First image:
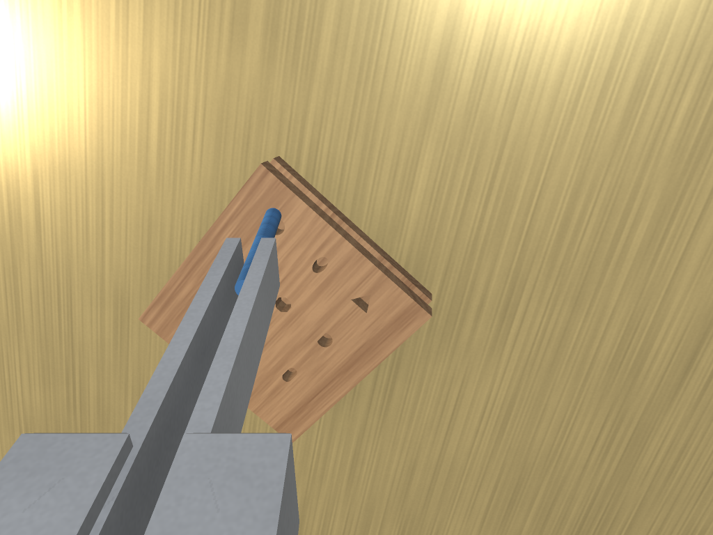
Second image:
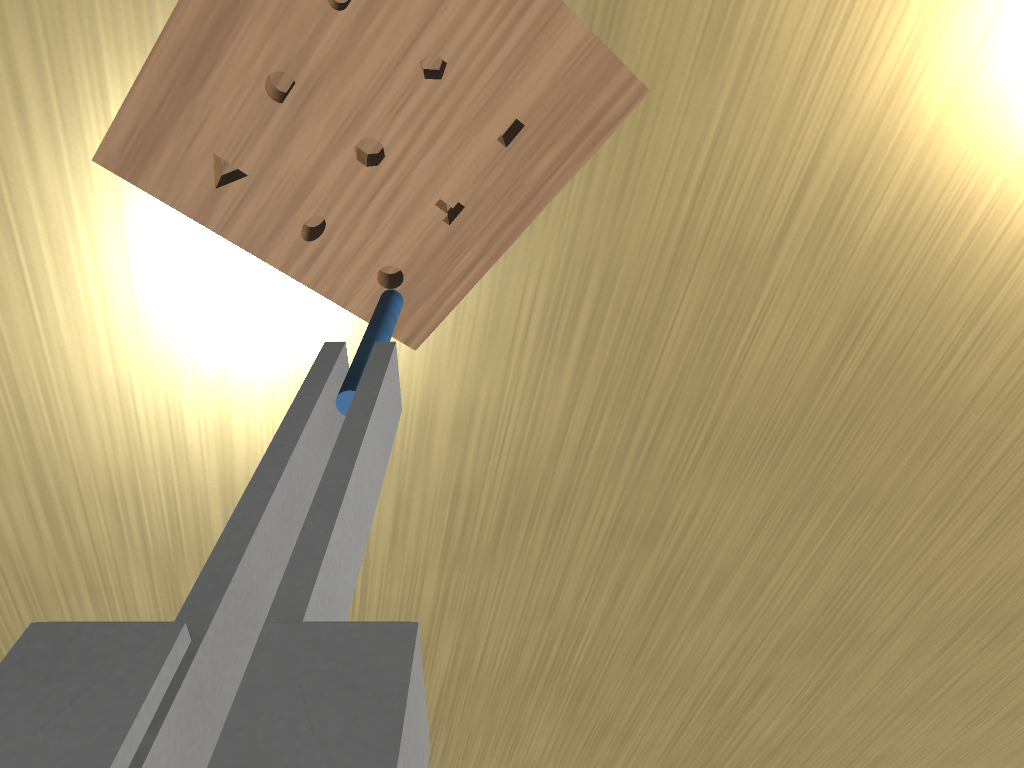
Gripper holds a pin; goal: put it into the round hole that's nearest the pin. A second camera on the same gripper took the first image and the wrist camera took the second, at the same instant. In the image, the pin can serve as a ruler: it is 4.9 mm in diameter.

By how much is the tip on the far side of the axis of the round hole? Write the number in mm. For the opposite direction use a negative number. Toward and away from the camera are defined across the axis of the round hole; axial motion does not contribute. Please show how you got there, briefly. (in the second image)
The second image: tip at (391, 300), round hole at (390, 277)
The first image: tip at (273, 215), round hole at (276, 226)
Let g be the gap along the axis, d the offset away from the second image's camera, and s the offset to the right in the second image
s ≈ 0.3 mm
In the second image it looks 4.7 mm out along the axis: 0.49 g + 0.87 d = 4.7
In the first image it looks -1.6 mm out along the axis: 0.39 g - 0.66 d + 0.64 s = -1.6
Solving: g = 2.3 mm, d = 4.1 mm
So: 4.1
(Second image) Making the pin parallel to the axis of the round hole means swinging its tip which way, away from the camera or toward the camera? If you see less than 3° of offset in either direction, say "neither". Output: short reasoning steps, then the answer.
Tip at (391, 300)
10 mm back along its center line: (384, 319)
If it were straight, that would be at (392, 327)
The difference has a component of 6.4 px toward the camera
At about 4.28 px/mm, that's 6.4 / 4.28 = 1.5 mm
Its tail end leans asin(1.5 / 10) = 9° that way, so its tip points away from the camera
So: Toward
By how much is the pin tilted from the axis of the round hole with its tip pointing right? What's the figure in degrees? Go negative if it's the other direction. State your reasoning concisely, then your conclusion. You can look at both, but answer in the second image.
Tip at (391, 300)
10 mm back along its center line: (384, 319)
If it were straight, that would be at (392, 327)
The difference has a component of 7.9 px left
At about 5.17 px/mm, that's 7.9 / 5.17 = 1.5 mm
Its tail end leans asin(1.5 / 10) = 9° that way, so its tip points right
So: 9
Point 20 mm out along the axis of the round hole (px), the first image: (254, 245)
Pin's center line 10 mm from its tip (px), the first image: (268, 229)
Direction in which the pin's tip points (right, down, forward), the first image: [0.00, -0.49, 0.87]
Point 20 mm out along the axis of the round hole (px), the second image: (390, 331)
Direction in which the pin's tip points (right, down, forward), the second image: [0.00, -0.49, 0.87]
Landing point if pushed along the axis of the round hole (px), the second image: (391, 294)
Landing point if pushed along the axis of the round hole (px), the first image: (275, 213)
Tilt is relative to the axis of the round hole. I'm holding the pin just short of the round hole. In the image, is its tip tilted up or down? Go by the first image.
Up
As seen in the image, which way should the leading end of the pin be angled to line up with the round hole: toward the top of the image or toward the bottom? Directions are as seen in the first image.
bottom
